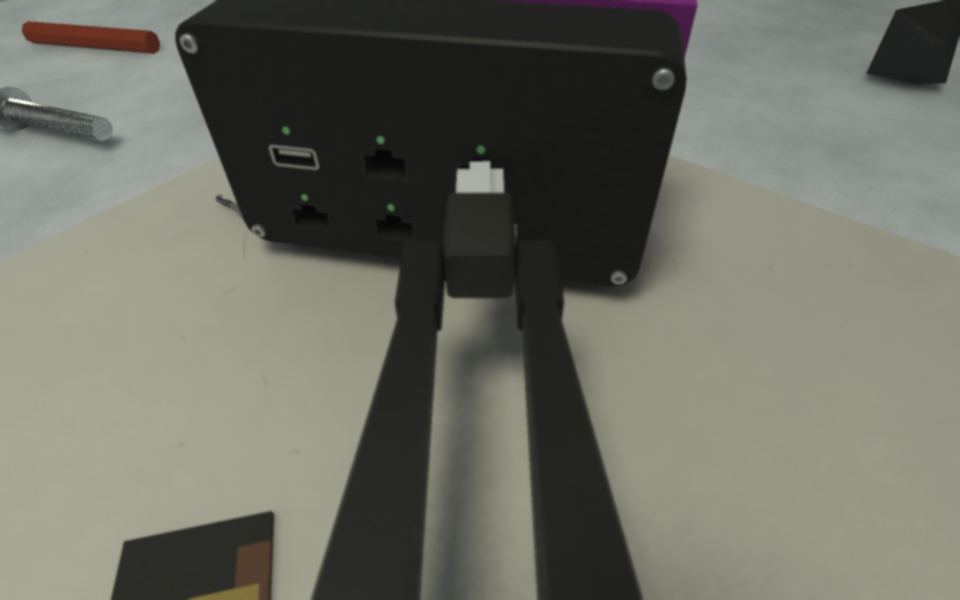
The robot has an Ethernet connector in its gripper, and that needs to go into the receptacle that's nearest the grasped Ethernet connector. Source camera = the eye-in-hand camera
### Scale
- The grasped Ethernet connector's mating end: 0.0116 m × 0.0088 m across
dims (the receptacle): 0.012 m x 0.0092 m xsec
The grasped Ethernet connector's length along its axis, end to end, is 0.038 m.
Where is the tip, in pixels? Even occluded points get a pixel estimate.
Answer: [480, 179]
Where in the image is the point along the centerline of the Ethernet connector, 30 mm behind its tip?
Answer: [479, 254]
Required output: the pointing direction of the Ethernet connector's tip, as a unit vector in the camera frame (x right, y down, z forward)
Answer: [0.01, -0.70, 0.71]
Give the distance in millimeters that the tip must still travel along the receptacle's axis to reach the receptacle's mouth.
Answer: 5.4 mm
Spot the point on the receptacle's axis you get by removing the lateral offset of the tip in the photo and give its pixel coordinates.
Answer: [477, 188]
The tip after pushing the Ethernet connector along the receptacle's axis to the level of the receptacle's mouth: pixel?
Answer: [484, 168]
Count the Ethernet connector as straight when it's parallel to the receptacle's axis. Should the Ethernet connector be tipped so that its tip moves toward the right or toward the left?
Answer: Its tip should move toward the right.
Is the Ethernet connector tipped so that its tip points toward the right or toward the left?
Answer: Its tip points toward the left.
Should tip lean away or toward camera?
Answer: toward
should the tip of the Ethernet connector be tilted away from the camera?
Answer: no
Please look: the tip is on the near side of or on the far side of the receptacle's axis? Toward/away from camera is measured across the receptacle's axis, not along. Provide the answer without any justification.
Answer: near side
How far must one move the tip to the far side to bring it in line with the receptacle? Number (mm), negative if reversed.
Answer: 3.0
